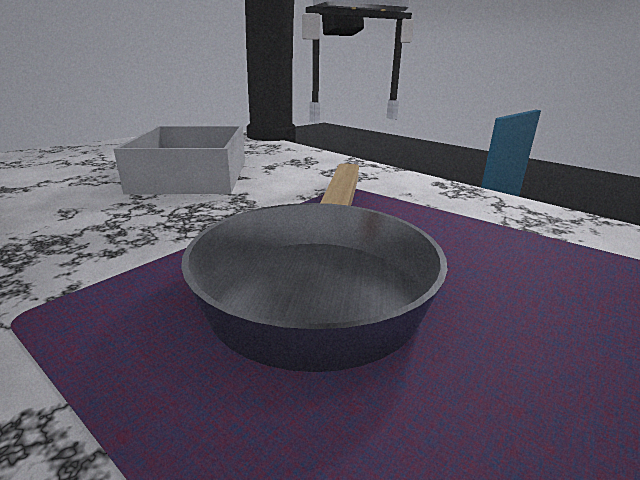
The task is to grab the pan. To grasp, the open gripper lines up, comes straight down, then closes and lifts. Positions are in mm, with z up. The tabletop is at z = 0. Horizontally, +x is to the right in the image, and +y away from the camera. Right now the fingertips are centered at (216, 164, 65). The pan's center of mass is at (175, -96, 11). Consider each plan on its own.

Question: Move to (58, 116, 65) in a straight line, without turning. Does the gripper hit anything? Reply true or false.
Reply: false

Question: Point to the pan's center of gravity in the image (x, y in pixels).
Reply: (318, 268)

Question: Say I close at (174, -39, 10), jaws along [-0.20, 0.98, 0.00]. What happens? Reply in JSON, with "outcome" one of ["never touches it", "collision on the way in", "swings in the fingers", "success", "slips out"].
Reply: {"outcome": "swings in the fingers"}
